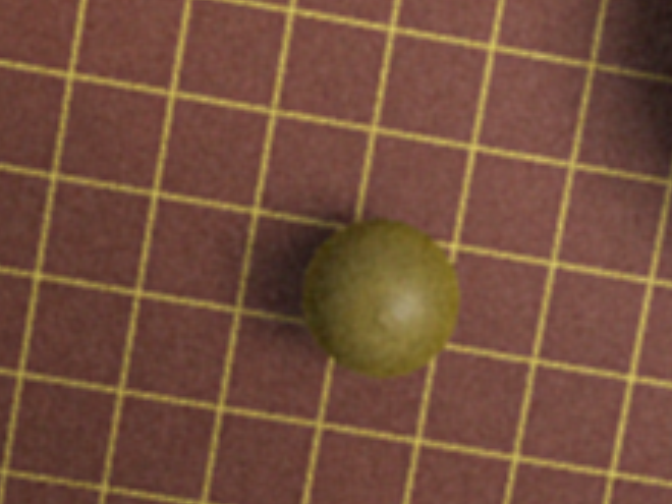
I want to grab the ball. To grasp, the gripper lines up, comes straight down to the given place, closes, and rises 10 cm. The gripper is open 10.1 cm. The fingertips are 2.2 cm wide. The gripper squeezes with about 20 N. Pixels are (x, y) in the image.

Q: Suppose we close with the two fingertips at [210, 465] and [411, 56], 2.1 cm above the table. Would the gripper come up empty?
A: Yes
